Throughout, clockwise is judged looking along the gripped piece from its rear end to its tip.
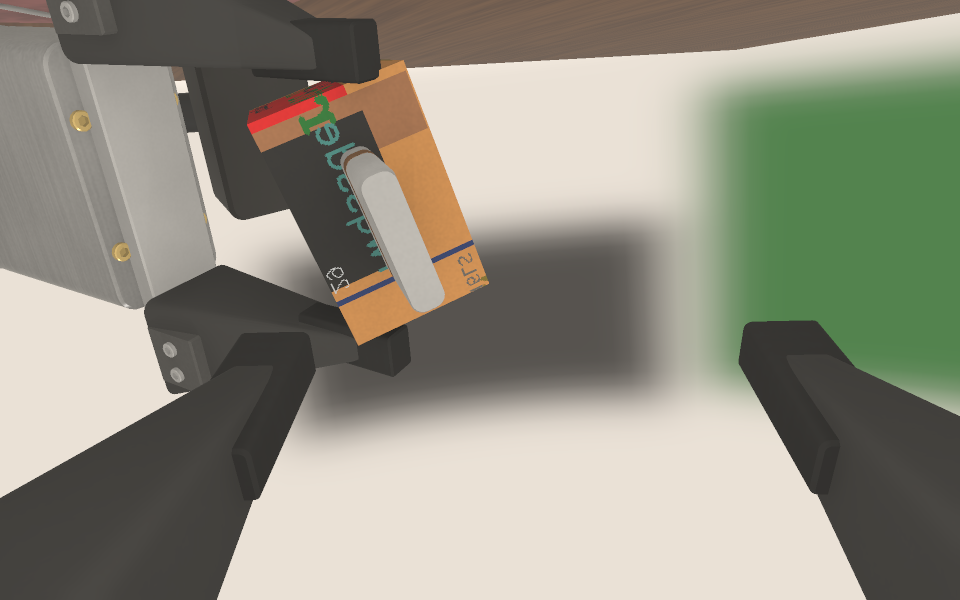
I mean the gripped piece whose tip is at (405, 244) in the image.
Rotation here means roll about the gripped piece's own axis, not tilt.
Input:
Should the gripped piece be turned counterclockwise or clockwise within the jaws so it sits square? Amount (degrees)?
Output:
16° counterclockwise
